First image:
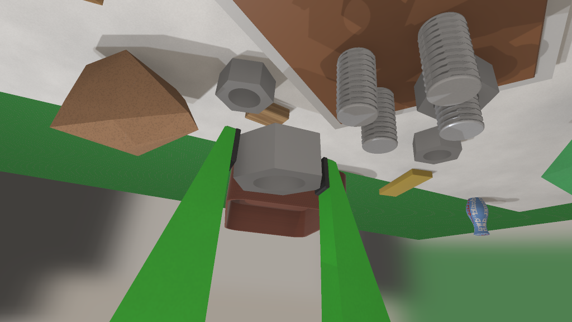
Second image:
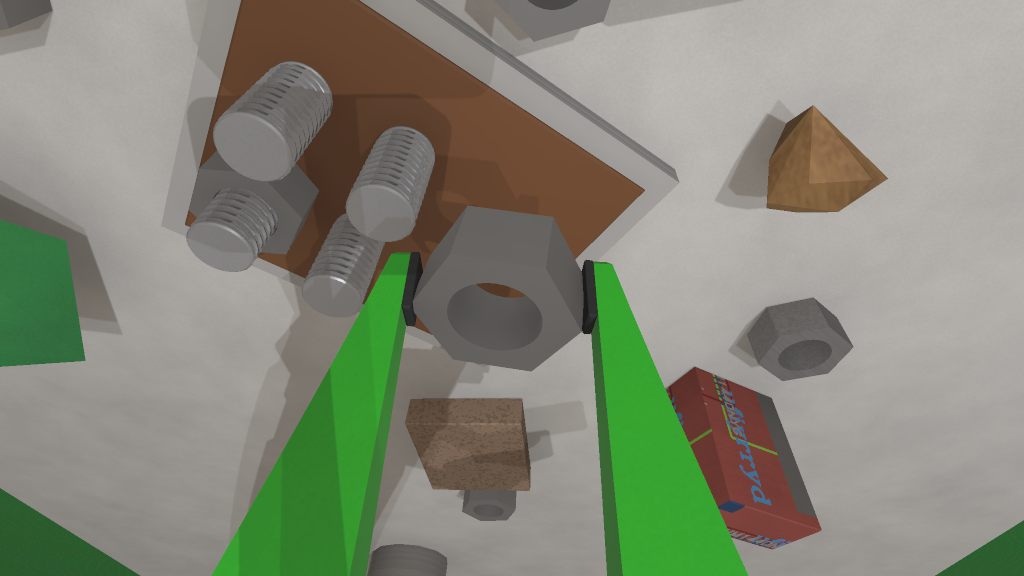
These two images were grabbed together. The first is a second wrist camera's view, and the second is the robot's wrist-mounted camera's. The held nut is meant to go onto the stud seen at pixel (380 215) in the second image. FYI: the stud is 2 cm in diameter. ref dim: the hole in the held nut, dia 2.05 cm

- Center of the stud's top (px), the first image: [357, 117]
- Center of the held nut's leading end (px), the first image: [279, 143]
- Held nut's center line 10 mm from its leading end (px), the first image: [279, 166]
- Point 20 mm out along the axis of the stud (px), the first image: [358, 155]
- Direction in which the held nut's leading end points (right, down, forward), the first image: [0.00, -0.93, 0.37]
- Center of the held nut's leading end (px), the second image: [506, 266]
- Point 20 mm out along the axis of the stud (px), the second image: [360, 263]
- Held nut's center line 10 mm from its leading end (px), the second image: [499, 295]
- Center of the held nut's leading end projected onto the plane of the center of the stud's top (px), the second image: [511, 210]
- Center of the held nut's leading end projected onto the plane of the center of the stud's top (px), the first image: [284, 97]
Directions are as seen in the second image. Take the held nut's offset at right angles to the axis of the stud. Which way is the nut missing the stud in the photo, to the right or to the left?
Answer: It's missing it to the right.
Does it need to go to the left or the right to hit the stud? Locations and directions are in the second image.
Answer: left
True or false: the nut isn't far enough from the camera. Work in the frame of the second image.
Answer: True
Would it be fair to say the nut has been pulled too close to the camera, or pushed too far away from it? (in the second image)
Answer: pulled
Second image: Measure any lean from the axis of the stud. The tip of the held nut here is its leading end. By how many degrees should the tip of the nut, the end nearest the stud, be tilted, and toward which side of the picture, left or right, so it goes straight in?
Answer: 5° to the left
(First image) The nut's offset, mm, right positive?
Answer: -33.5 mm
